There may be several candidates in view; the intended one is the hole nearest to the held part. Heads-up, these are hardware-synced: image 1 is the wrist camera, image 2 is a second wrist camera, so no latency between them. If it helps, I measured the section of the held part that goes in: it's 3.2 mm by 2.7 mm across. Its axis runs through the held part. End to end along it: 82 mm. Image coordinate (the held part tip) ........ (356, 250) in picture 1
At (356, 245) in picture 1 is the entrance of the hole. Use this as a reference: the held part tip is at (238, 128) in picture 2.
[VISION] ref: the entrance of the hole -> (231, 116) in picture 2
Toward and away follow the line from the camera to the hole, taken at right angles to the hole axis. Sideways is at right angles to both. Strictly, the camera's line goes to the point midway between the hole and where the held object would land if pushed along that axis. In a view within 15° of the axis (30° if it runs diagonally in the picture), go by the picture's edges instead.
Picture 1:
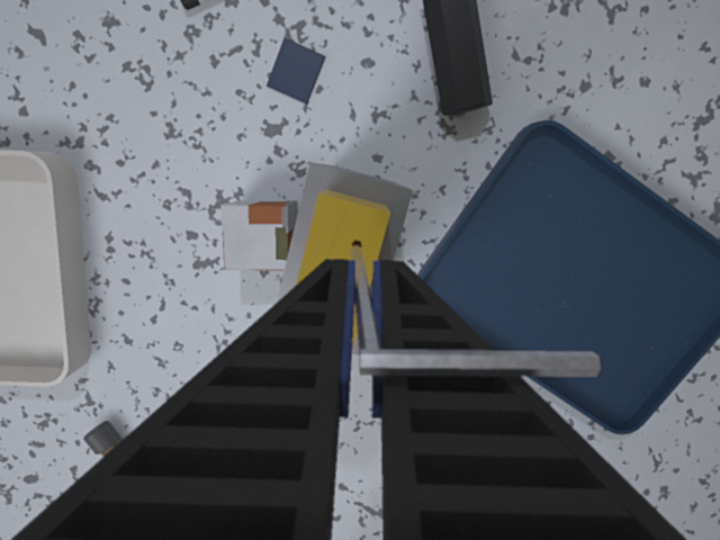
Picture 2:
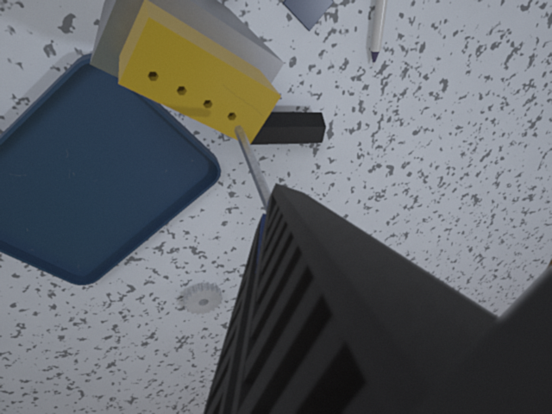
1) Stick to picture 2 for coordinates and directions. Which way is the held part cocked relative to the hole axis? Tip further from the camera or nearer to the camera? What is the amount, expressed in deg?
Nearer, 1 degree
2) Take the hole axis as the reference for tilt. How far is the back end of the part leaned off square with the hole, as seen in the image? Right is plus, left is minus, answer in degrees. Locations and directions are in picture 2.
-2°
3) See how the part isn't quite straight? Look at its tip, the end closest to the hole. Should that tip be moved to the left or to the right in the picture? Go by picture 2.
Left
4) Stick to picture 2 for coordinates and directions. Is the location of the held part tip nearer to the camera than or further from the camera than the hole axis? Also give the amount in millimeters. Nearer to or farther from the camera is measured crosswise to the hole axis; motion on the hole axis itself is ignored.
0.0 mm
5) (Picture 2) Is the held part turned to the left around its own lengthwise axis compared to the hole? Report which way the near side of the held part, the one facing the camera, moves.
Yes
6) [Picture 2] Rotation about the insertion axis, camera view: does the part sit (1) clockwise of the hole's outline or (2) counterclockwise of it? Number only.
2
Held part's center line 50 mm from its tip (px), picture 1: (362, 297)
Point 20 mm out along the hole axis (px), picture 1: (355, 256)
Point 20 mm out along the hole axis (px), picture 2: (245, 142)
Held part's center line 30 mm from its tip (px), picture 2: (259, 179)
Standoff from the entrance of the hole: 10.2 mm
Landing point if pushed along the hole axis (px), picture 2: (232, 116)
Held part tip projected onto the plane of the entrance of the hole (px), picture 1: (356, 245)
